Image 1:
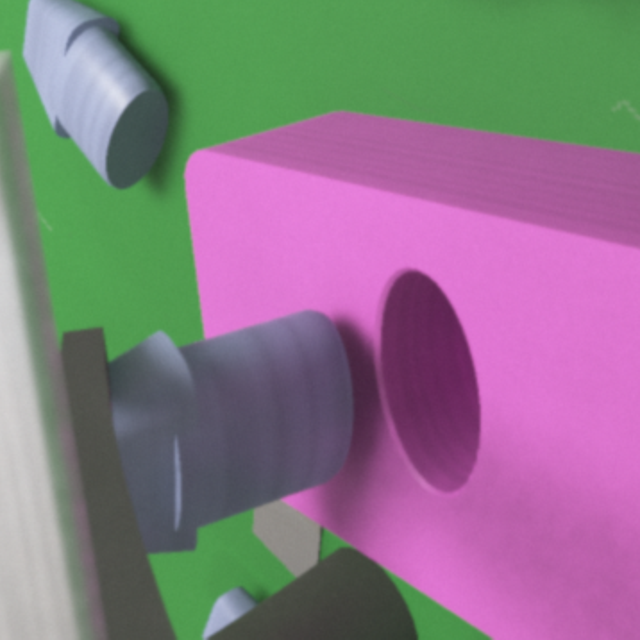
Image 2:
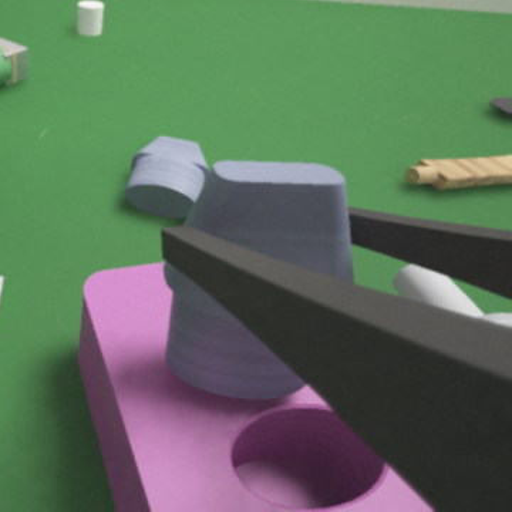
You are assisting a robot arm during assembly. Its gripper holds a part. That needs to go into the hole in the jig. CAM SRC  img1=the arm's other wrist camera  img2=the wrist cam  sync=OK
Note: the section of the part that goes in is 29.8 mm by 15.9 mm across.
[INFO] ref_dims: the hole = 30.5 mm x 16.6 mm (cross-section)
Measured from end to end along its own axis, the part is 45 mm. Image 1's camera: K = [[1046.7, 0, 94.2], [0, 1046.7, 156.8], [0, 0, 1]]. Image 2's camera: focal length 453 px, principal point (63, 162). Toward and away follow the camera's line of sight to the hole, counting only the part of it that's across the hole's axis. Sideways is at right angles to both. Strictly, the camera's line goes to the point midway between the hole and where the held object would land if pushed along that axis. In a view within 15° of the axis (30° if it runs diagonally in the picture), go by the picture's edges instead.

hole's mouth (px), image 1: (424, 384)
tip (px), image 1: (321, 396)
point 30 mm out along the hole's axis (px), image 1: (235, 472)
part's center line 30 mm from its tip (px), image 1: (125, 460)
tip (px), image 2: (236, 366)
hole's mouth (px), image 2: (309, 452)
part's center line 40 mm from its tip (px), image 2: (271, 198)
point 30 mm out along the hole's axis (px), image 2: (375, 356)
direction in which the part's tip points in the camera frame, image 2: [0.00, 0.91, 0.41]
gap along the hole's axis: 3 mm
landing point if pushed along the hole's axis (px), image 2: (232, 376)
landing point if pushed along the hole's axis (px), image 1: (339, 388)

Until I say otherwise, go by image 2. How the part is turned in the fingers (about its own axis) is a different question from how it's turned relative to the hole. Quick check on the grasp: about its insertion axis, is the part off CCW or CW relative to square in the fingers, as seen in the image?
CW

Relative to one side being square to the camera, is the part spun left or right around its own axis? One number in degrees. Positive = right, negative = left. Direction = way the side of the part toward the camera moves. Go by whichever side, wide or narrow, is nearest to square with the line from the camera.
22

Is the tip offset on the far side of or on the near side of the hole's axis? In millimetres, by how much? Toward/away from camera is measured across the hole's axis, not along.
far side, 4 mm

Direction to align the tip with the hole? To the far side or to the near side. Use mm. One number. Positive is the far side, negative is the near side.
-4

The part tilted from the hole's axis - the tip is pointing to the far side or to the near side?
near side

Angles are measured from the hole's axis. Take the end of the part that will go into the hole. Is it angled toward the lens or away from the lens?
Toward the lens

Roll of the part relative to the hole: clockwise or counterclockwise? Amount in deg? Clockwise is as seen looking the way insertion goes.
clockwise, 17 deg

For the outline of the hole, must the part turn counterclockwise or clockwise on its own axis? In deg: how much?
counterclockwise, 17 deg

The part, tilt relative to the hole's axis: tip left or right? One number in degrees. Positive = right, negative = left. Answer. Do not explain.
8

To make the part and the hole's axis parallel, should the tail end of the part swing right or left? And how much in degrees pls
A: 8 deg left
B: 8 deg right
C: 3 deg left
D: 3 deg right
B

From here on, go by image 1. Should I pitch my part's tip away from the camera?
Yes.

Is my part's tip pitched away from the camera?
No.
